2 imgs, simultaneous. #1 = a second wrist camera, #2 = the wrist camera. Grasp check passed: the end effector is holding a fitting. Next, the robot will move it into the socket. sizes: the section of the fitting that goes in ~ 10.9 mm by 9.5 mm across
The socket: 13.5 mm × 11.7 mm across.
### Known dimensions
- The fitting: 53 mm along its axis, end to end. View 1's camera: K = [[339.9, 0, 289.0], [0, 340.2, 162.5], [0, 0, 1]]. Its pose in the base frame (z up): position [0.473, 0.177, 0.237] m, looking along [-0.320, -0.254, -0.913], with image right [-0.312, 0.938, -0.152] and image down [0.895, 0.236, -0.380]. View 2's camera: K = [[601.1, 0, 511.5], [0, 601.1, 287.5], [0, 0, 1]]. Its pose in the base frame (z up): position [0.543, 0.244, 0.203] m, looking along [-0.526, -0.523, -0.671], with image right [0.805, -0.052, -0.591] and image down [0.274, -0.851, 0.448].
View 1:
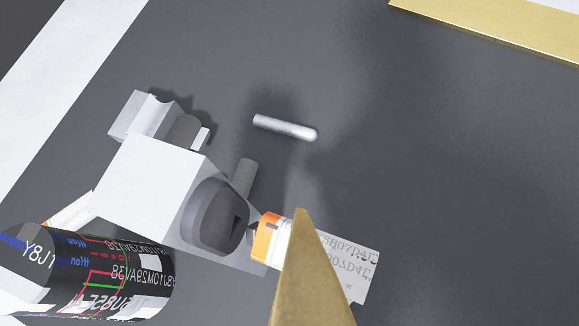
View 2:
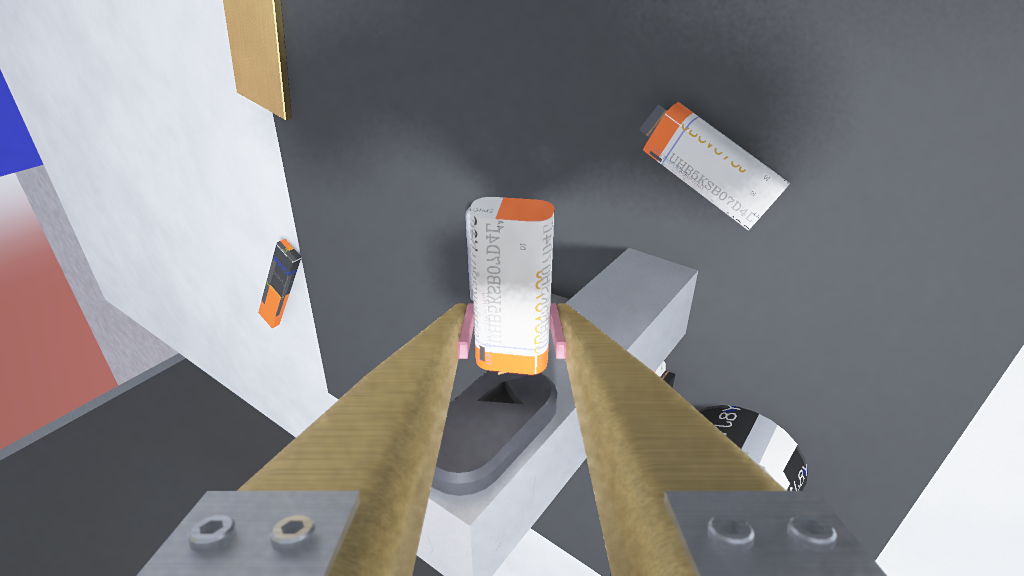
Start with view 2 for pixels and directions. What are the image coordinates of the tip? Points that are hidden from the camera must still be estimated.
x=512, y=372

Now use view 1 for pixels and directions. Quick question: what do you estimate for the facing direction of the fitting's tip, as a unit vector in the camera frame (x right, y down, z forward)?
[-0.92, -0.29, 0.27]

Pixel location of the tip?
x=249, y=230

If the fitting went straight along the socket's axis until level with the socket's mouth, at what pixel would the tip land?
x=239, y=226

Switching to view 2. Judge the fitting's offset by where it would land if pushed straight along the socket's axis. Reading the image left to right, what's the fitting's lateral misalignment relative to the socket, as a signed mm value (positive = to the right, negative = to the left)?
+3.0 mm

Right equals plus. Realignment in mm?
-3.0 mm

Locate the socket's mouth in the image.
x=501, y=393

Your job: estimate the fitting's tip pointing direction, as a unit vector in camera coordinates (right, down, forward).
[0.00, 0.83, 0.56]

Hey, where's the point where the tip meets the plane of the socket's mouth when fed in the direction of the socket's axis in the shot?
x=512, y=383

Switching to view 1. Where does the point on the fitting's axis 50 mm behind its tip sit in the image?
x=363, y=275

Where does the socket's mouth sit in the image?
x=236, y=224

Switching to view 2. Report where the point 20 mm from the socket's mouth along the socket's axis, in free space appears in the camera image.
x=501, y=339

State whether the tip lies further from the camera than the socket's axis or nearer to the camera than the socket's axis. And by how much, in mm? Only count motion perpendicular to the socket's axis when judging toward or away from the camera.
further, 3.8 mm

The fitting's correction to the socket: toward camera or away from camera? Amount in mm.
Toward camera, 3.8 mm.

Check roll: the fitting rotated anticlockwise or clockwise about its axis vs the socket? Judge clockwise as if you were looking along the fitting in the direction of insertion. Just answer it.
anticlockwise

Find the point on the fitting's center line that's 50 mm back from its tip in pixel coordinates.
x=512, y=219

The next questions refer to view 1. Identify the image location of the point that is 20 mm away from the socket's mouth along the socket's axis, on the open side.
x=280, y=241
